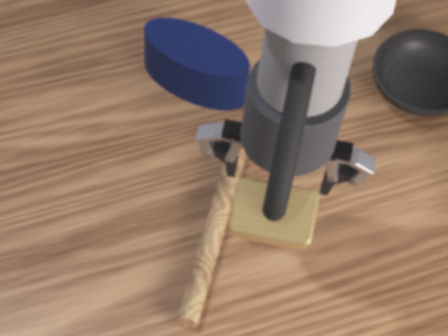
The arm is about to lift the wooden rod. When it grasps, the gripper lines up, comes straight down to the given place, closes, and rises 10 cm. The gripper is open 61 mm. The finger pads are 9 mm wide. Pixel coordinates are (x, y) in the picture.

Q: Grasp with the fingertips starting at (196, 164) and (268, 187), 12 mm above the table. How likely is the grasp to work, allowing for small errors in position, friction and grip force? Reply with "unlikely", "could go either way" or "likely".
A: could go either way
